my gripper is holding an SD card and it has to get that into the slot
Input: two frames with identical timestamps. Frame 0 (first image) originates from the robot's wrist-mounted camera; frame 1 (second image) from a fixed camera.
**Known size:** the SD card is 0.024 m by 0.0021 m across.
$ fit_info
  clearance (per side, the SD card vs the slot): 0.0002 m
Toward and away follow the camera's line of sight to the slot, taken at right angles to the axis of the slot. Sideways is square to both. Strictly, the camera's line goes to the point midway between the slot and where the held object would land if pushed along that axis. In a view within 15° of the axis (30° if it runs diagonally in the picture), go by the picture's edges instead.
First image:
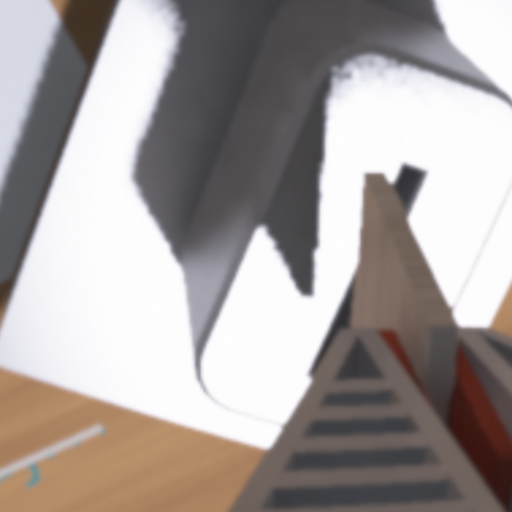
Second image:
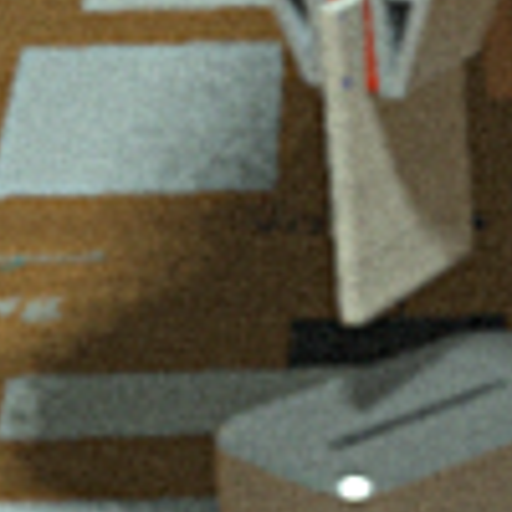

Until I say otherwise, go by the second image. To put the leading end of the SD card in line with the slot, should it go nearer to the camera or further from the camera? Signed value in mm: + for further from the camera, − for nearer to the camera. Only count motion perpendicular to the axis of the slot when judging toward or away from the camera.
-4.4

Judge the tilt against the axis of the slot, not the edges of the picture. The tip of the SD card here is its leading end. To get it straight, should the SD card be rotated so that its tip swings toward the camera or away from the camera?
Away from the camera

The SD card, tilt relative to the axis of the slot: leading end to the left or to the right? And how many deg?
right, 2 degrees

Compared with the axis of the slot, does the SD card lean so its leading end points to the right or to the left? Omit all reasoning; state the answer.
right

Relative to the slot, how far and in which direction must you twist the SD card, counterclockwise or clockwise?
Twist it 19° clockwise.

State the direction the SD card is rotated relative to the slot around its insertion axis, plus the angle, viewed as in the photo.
counterclockwise, 19°
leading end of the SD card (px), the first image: (364, 295)
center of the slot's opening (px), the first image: (366, 276)
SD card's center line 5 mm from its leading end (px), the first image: (372, 318)
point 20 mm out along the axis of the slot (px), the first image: (409, 370)
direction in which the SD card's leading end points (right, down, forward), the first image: [0.06, -0.23, 0.97]
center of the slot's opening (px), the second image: (419, 410)
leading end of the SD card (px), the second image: (409, 285)
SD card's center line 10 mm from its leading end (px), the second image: (403, 191)
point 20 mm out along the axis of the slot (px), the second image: (414, 226)
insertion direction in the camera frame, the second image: [0.02, 0.88, 0.48]
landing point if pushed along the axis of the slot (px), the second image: (412, 394)
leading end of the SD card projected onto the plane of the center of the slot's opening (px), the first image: (342, 244)

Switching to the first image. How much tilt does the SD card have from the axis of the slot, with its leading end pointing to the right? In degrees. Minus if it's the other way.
2

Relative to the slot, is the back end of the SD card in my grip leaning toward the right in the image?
No
